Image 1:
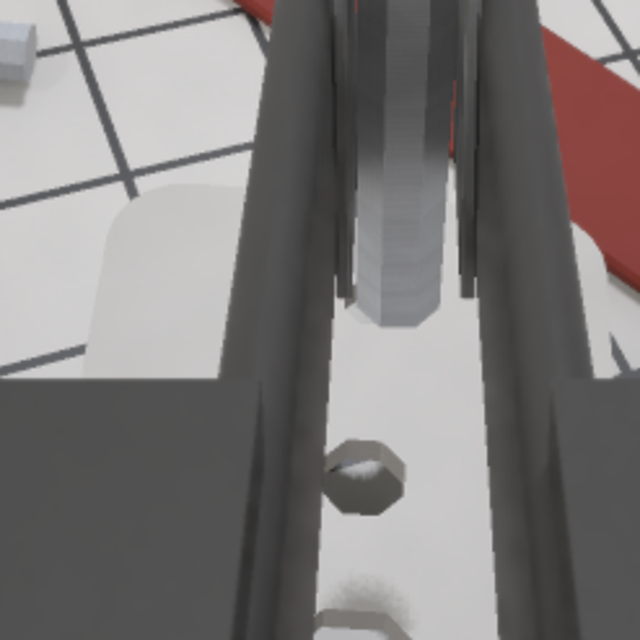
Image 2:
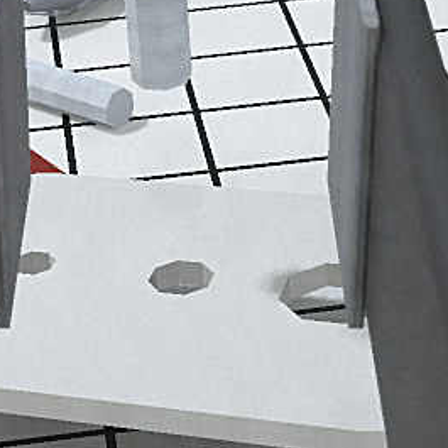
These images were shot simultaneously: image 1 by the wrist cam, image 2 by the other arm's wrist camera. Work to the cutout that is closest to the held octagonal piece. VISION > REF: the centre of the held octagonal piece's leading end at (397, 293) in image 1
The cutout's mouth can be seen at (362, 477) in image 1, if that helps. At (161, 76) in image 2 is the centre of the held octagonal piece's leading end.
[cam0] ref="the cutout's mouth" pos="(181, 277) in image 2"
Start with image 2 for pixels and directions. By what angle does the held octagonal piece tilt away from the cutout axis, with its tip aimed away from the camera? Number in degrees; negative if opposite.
3
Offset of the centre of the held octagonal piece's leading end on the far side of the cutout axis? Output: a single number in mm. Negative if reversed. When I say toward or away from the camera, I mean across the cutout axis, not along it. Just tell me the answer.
1.4
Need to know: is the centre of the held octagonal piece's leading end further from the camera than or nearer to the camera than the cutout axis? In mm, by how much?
1.4 mm further
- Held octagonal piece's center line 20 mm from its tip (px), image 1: (403, 139)
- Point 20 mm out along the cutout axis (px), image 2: (170, 139)
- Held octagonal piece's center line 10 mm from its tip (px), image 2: (156, 3)
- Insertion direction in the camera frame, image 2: [0.07, 0.90, 0.42]
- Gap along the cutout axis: 28.0 mm
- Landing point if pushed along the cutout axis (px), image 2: (177, 271)
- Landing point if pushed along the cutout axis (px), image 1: (375, 469)
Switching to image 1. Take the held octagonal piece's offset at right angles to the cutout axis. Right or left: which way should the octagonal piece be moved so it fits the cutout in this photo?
left
